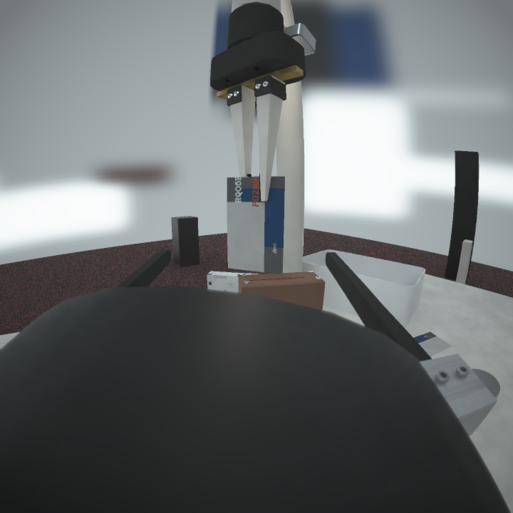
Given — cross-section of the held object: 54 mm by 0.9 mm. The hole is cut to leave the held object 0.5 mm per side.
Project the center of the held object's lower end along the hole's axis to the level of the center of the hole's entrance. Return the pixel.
(254, 280)

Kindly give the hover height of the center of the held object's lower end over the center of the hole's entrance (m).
0.0090 m

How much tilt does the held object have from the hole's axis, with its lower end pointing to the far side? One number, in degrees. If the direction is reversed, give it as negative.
0

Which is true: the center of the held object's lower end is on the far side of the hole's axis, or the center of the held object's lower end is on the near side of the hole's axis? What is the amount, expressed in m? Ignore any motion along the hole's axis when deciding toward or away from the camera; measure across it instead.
Unclear from this view: probably between 0.0120 m to the near side and 0.0010 m to the far side. I'd look again from closer, or from another side.

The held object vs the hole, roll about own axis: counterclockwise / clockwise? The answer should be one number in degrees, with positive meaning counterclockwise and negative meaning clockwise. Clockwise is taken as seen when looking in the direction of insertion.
-29

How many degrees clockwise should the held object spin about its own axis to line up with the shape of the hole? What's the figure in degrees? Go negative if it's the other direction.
-29

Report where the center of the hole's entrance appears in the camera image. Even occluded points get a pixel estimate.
(276, 278)

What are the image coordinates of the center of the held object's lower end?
(254, 271)

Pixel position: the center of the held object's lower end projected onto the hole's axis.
(277, 269)

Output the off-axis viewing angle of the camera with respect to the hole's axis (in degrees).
71°

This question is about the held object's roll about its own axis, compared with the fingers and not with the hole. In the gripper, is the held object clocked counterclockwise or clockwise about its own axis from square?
counterclockwise
